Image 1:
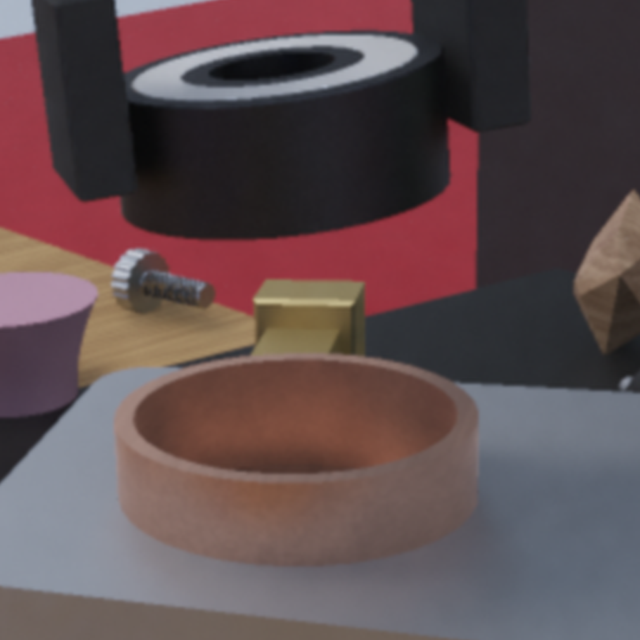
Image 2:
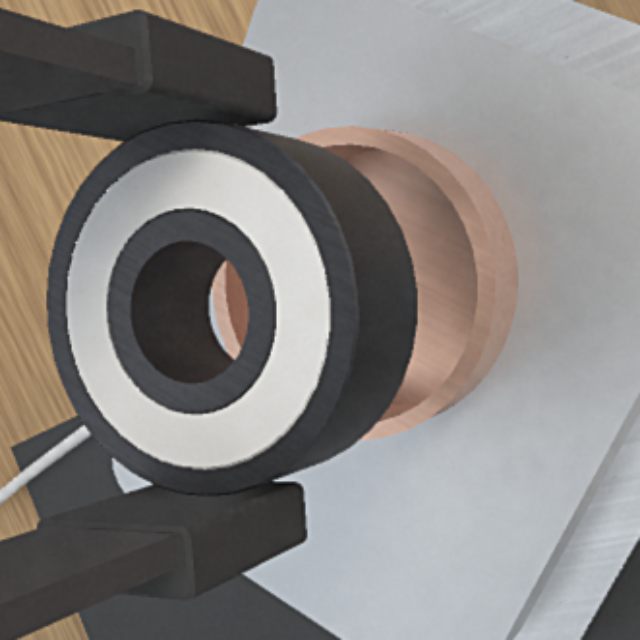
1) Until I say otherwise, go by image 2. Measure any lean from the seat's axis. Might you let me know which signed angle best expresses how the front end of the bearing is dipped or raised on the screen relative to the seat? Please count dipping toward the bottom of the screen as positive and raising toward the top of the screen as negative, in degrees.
+4°
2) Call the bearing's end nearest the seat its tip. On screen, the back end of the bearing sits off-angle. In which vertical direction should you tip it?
Down
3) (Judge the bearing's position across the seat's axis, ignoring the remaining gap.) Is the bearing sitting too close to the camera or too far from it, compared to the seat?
Too close
